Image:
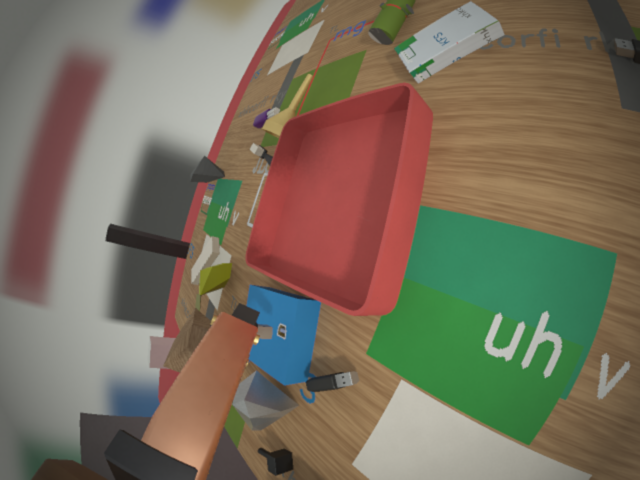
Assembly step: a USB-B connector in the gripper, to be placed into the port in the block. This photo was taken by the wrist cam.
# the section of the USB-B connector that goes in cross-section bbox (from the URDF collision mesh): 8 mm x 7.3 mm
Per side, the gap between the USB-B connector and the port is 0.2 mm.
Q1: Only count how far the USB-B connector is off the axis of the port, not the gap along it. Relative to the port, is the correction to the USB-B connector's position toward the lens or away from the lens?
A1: Away from the lens
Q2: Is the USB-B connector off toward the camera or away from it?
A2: toward
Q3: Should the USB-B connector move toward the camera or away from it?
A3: away
